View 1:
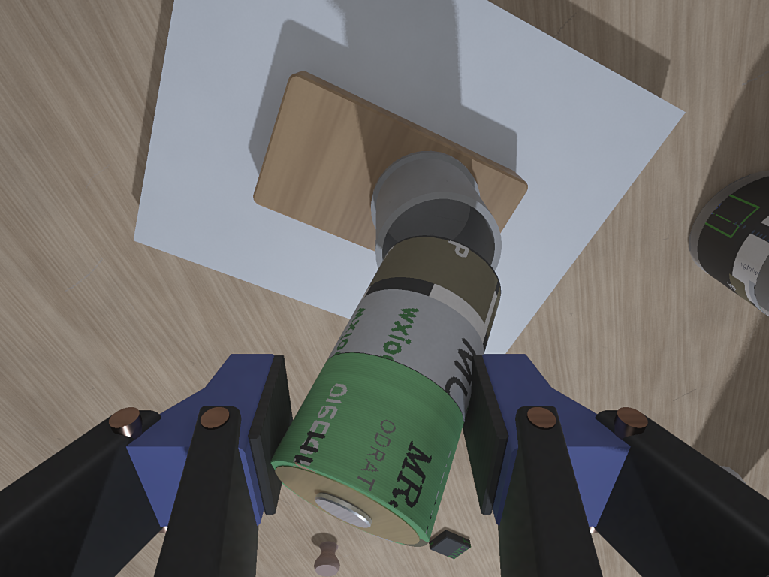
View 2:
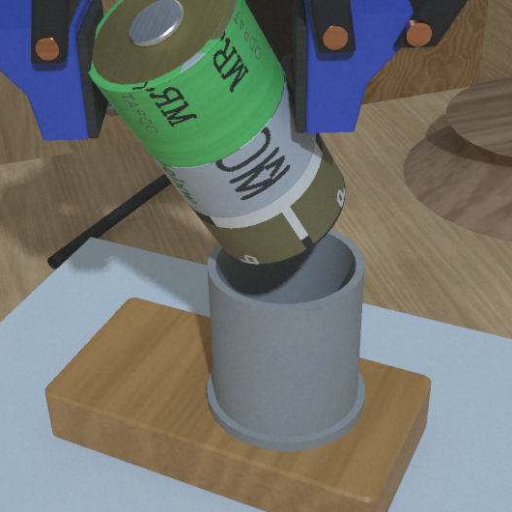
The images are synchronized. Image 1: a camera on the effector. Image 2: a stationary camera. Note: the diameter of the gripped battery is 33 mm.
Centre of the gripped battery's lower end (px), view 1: (440, 281)
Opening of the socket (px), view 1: (438, 253)
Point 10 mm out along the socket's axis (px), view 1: (442, 268)
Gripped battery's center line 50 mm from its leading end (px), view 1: (367, 452)
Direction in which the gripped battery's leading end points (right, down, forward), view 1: [0.38, -0.70, 0.60]
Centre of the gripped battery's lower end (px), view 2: (279, 207)
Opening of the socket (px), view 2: (285, 262)
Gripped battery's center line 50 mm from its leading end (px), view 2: (183, 63)
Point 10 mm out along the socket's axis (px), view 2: (285, 228)
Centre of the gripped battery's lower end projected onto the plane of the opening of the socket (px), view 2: (279, 264)
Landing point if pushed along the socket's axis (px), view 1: (433, 255)

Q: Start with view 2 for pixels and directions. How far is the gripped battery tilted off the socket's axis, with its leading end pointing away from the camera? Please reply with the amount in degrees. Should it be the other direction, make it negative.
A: 20.3

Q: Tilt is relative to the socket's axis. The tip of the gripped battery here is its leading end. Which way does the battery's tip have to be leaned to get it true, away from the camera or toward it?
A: Toward

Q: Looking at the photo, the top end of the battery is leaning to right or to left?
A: left

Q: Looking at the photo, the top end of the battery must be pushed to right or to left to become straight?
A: right

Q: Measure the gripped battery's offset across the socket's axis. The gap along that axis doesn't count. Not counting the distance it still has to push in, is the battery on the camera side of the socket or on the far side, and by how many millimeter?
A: On the camera side, 0.9 mm.
